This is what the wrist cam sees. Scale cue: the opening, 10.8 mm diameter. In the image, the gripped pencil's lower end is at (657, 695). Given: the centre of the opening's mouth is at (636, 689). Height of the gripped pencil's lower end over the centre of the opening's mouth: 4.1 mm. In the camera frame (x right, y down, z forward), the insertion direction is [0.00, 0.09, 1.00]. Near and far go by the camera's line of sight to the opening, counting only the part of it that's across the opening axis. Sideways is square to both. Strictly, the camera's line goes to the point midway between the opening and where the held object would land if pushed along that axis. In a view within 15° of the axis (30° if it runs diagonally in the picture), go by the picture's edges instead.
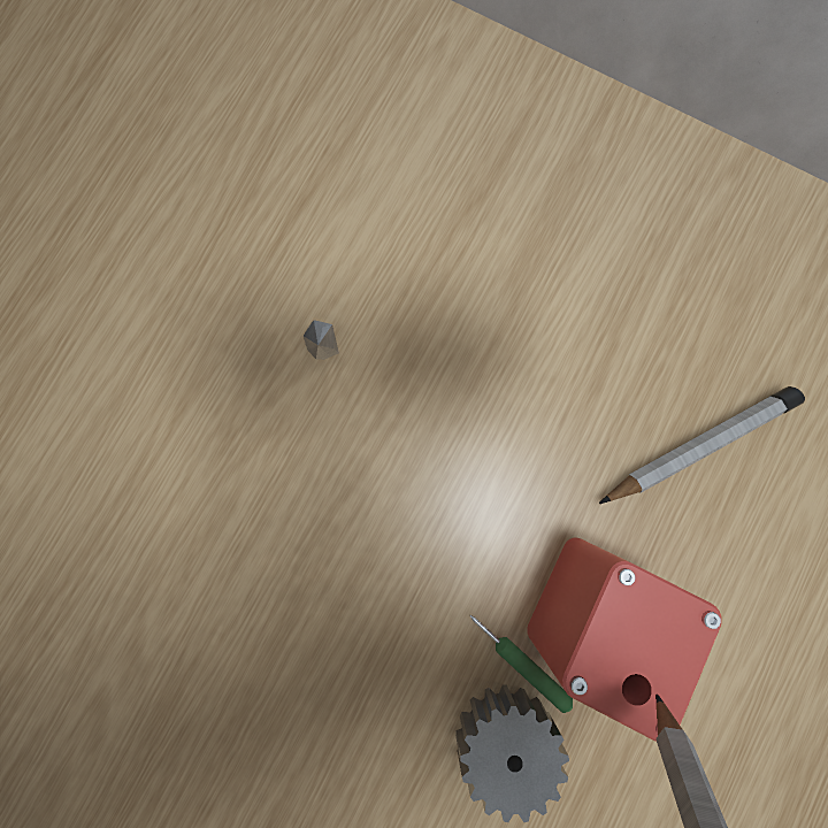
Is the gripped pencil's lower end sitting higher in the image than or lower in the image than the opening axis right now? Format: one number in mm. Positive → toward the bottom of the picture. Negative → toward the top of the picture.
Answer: -3.7

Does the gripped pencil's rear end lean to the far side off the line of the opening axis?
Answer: No

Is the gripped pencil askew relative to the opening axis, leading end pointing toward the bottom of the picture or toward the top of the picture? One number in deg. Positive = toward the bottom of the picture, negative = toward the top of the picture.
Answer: -20

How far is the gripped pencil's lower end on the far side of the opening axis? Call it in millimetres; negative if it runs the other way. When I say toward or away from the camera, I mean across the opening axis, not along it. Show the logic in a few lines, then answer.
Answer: Leading end at (657, 695), opening at (636, 689)
Gap along the axis ≈ 4.1 mm
Pushed straight in, it lands at (650, 688)
Its miss has a component of 9.6 px to the far side
Scale that way ≈ 2.91 px/mm
Offset = 9.6 / 2.91 = 3.3 mm
=> 3.3
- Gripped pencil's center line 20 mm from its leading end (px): (674, 743)
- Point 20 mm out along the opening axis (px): (672, 725)
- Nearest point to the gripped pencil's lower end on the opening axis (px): (643, 696)
